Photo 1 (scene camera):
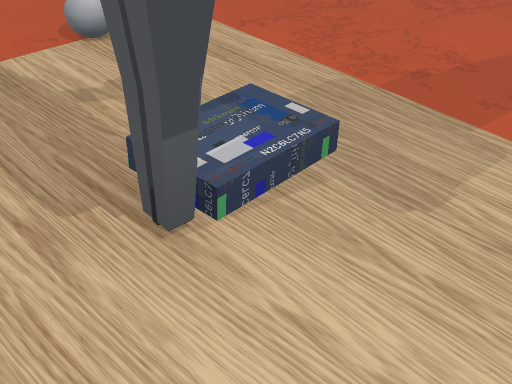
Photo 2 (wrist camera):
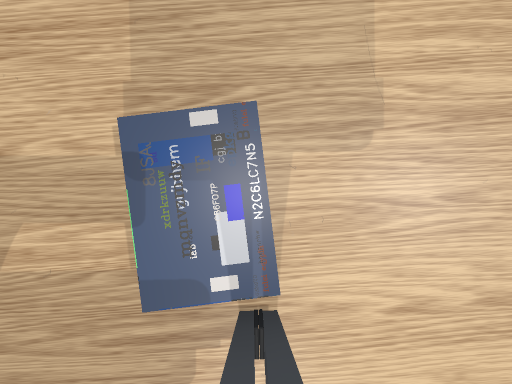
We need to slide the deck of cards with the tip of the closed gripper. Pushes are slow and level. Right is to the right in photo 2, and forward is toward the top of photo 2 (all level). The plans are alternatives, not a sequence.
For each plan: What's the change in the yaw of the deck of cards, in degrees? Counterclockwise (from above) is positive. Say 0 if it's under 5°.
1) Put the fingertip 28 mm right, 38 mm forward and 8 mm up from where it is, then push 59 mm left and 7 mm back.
-43
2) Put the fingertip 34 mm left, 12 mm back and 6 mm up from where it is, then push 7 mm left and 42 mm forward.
-11
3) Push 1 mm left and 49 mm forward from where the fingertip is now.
20
